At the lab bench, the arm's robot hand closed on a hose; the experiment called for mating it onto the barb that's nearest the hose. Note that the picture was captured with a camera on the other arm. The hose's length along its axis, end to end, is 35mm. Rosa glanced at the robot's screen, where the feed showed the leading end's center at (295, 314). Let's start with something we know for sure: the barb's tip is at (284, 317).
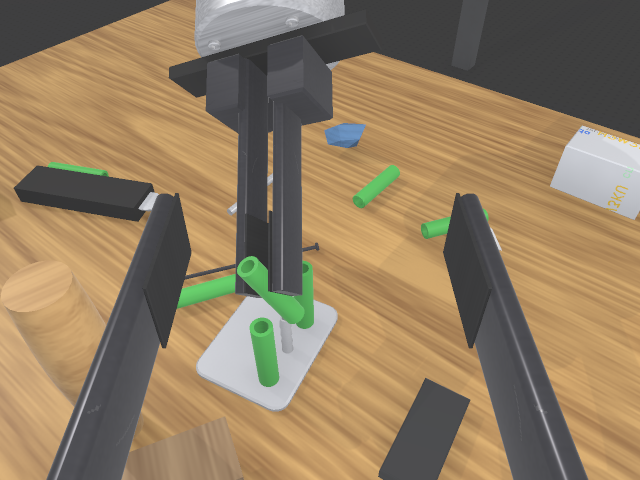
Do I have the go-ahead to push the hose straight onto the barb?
No. Swing the hose's back end 25° right and 3° away from the camera, pivoting on its leading end. Shift the hose 4 mm left and 1 mm away from the camera. Then slide it straight on.
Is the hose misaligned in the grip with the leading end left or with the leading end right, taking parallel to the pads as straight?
Right
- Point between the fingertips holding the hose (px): (269, 294)
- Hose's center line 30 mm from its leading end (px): (255, 274)
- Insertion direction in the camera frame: [0.01, 0.71, 0.71]
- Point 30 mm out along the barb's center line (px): (279, 267)
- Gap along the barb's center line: 3 mm
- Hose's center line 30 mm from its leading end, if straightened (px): (291, 262)
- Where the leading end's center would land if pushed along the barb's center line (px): (295, 319)
